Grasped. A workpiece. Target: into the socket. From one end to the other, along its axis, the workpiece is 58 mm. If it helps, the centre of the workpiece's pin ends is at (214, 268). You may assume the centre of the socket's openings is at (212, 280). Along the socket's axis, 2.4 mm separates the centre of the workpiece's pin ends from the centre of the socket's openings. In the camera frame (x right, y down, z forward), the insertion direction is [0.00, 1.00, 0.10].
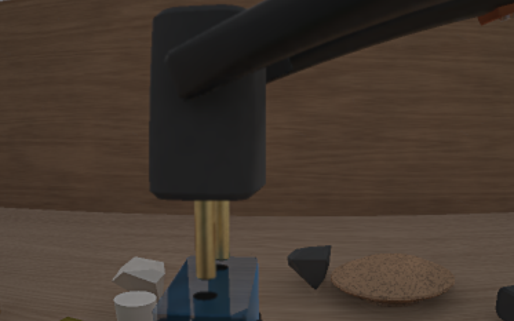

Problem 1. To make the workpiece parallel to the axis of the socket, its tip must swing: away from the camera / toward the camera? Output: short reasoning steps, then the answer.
If it were straight, the workpiece would be seen about 71° from end-on
It's seen about 76° from end-on
Its rear end leans 76 - 71 = 5° away from the camera, so its tip points toward the camera
So: Away

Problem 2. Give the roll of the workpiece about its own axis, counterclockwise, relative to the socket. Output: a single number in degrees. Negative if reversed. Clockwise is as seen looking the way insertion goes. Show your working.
Across its tip, its midline runs from (205, 267) to (222, 268)
Matched to the socket, that would run from (205, 267) to (223, 268)
So it's rolled about 2° clockwise
So: -2

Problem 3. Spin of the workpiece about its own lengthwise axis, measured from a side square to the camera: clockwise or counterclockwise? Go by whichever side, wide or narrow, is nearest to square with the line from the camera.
Clockwise

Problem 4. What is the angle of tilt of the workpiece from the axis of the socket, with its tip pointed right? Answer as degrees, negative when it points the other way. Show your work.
Tip at (214, 268)
50 mm back along its center line: (213, 58)
If it were straight, that would be at (210, 55)
The difference has a component of 3.4 px right
At about 4.29 px/mm, that's 3.4 / 4.29 = 0.8 mm
Its rear end leans asin(0.8 / 50) = 1° that way, so its tip points left
So: -1

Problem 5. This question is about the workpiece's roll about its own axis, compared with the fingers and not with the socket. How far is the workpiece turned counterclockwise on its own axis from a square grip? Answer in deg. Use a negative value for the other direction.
-2

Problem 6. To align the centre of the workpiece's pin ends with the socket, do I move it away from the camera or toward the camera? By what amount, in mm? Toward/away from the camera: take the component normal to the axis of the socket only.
2.0 mm toward

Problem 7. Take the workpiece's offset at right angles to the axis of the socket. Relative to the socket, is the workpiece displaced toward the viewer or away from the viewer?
Away from the viewer

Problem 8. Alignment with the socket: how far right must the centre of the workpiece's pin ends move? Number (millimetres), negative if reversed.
-0.7
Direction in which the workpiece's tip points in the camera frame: [0.00, 1.00, 0.00]
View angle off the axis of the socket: 69 degrees
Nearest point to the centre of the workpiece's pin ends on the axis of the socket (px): (211, 271)
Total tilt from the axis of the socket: 5 degrees
